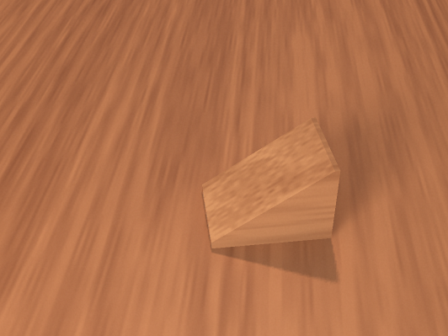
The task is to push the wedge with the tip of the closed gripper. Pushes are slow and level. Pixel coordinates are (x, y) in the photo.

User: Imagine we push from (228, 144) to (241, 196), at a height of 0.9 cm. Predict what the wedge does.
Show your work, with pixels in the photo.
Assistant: In the photo, it goes mostly down.
The center of mass is at (280, 190).
The push's line passes left of the center of mass.
Pushing down, left of the center of mass, turns it counterclockwise.
Answer: It slides, and turns counterclockwise by about 45° (seen from above).
